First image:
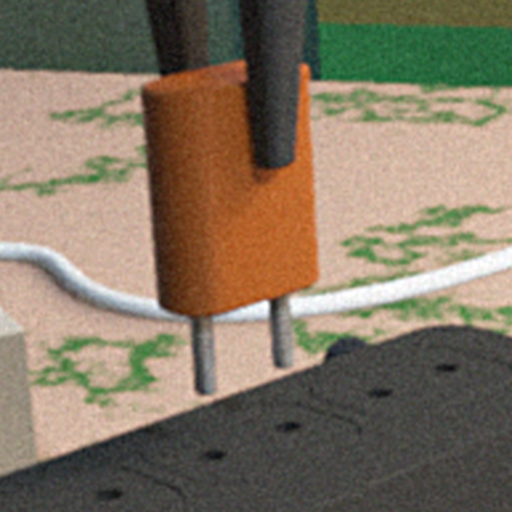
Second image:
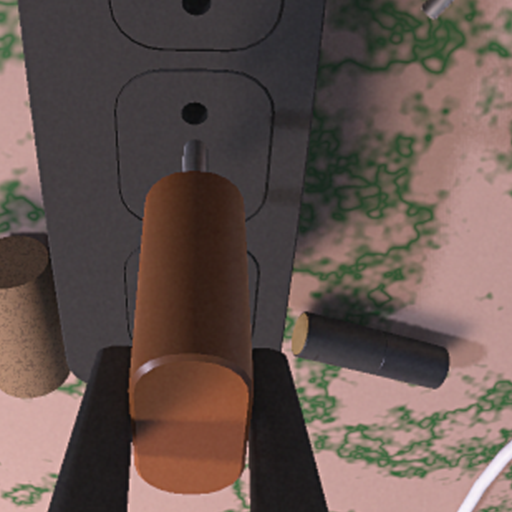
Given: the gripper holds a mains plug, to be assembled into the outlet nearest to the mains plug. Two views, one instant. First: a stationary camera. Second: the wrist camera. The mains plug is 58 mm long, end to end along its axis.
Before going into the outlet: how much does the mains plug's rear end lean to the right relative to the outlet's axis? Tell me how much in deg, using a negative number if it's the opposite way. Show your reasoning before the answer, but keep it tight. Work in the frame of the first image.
Leading end at x=245, y=379
50 mm back along its center line: x=228, y=120
If it were straight, that would be at x=227, y=120
The difference has a component of 0.8 px to the right
At about 5.54 px/mm, that's 0.8 / 5.54 = 0.1 mm
Its rear end leans asin(0.1 / 50) = 0° that way
Final answer: 0
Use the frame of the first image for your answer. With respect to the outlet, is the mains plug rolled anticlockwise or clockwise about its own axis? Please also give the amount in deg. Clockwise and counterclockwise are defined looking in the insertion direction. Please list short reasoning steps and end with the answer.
Across its leading end, its midline runs from x=197, y=396 to x=291, y=363
Matched to the outlet, that would run from x=197, y=396 to x=291, y=363
So it's rolled about 0°
Final answer: 0°
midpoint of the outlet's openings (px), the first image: x=250, y=441
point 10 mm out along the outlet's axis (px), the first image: x=247, y=391
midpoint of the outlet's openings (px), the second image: x=194, y=153
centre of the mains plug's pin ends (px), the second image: x=195, y=188
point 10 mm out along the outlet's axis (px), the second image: x=193, y=181
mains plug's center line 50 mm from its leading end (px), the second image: x=191, y=389
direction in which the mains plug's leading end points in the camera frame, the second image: [0.02, -0.79, 0.61]
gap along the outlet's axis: 12.4 mm
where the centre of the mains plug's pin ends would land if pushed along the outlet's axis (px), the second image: x=195, y=153
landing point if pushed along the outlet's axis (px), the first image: x=249, y=440
